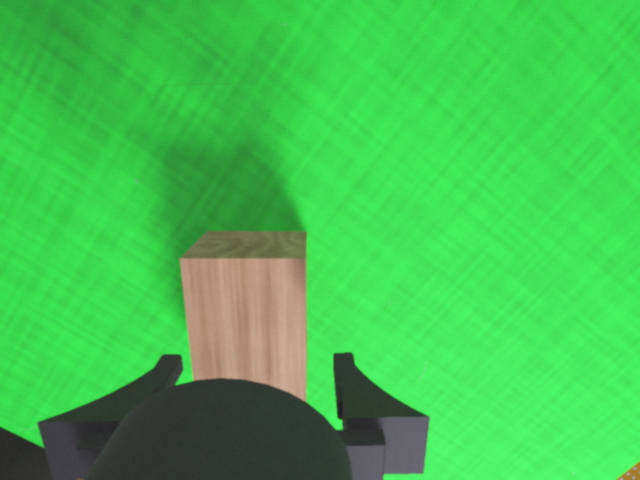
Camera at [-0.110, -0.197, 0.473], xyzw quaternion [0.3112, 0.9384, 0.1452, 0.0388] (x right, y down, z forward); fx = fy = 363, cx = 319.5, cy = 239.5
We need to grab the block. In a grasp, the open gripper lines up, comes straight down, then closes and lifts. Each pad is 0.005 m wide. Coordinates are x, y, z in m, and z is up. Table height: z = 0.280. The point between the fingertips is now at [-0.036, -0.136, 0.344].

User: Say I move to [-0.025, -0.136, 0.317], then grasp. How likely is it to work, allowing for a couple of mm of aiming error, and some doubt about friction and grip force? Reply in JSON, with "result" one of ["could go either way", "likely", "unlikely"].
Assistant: {"result": "likely"}

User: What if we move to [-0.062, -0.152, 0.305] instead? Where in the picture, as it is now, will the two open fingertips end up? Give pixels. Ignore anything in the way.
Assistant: [228, 264] and [353, 263]

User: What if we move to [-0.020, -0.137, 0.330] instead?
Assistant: [166, 360] and [301, 358]

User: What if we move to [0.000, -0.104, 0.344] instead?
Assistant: [173, 452] and [311, 450]

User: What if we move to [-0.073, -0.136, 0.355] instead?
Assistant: [247, 329] and [415, 327]

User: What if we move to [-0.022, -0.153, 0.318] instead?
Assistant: [155, 320] and [285, 318]

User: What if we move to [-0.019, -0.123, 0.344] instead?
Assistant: [174, 403] and [318, 401]

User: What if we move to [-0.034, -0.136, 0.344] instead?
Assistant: [180, 364] and [329, 362]
